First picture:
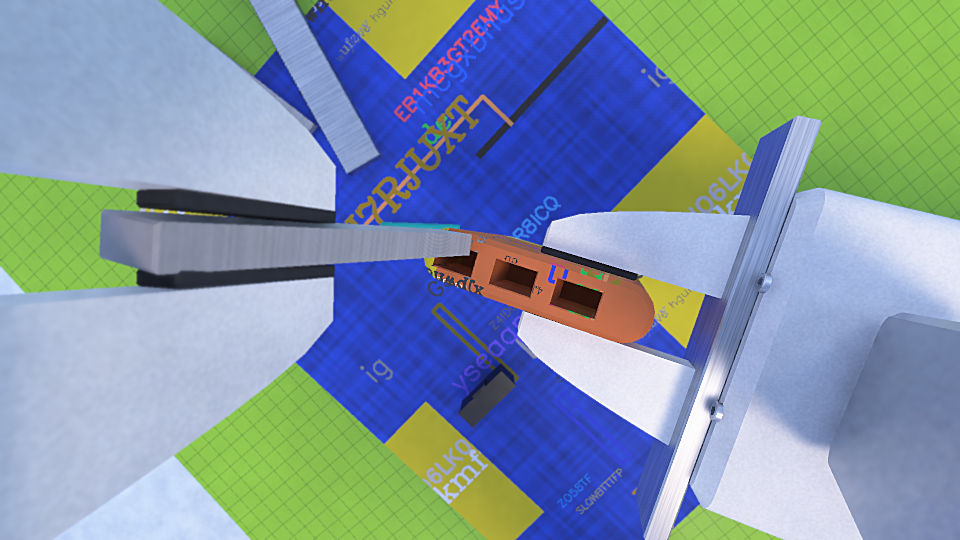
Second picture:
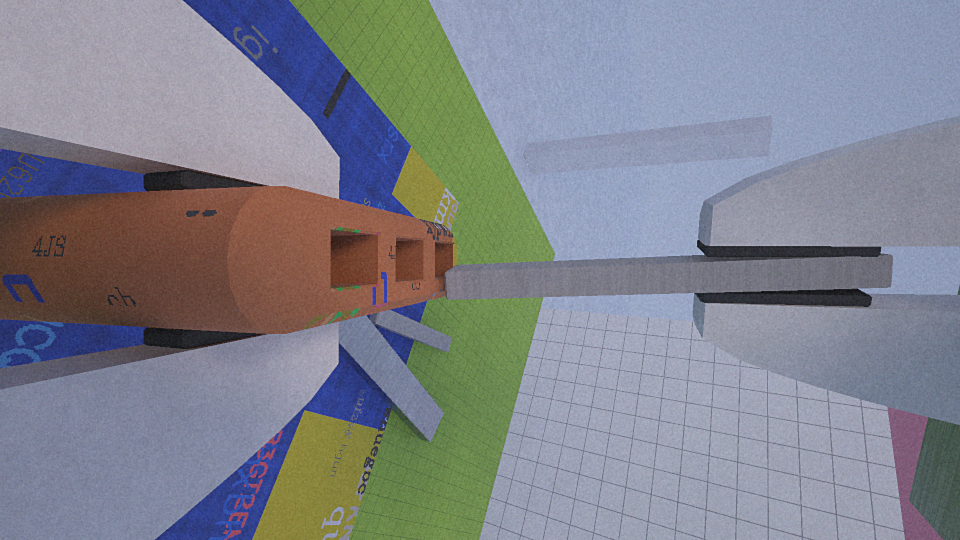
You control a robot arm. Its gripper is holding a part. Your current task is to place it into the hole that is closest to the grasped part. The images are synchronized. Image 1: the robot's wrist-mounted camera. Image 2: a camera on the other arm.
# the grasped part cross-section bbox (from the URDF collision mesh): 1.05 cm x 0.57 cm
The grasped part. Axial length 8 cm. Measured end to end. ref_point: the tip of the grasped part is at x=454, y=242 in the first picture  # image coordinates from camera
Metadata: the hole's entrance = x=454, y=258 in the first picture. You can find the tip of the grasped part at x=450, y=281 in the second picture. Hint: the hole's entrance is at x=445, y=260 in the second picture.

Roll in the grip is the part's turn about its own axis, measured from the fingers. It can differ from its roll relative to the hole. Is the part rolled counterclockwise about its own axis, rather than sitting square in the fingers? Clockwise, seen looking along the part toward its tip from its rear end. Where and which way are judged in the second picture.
No

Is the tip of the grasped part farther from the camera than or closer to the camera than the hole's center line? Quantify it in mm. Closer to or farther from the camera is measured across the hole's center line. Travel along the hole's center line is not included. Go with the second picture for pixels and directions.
Farther, 1 mm

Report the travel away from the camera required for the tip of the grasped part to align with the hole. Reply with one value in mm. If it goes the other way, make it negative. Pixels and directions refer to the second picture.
-1

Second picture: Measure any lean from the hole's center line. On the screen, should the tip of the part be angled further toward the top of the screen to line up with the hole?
Yes

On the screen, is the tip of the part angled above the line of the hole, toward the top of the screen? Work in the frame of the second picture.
No

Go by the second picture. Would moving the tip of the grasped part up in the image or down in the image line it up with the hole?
Up

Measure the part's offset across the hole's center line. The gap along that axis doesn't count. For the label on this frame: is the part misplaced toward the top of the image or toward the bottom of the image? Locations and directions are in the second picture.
Bottom

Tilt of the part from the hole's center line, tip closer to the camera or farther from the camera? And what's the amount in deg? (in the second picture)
Closer, 5°

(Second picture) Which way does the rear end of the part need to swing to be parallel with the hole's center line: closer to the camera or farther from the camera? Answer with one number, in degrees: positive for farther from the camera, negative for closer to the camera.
-5

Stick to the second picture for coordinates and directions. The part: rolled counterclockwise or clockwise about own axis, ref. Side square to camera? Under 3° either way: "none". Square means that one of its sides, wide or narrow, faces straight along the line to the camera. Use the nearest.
Counterclockwise

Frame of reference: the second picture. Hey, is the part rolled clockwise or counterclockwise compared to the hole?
Counterclockwise

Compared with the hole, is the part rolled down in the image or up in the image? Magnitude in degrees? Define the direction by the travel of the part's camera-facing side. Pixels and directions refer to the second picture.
Down, 8°

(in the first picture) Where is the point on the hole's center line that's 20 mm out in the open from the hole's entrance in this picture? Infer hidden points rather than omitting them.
x=423, y=259

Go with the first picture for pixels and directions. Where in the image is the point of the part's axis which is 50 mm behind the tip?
x=324, y=241

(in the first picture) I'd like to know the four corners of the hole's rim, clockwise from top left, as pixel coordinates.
x=438, y=240, x=477, y=252, x=470, y=277, x=432, y=264

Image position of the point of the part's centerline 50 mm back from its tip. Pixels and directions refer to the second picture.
x=699, y=272

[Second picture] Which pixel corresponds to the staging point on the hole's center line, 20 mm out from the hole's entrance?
x=540, y=260

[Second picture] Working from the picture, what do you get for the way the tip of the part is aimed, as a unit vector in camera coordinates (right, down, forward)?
[-0.99, 0.04, 0.16]

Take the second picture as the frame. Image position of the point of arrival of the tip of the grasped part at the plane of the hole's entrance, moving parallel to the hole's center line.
x=447, y=281

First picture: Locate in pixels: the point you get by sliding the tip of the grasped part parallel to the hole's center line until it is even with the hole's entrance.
x=455, y=242
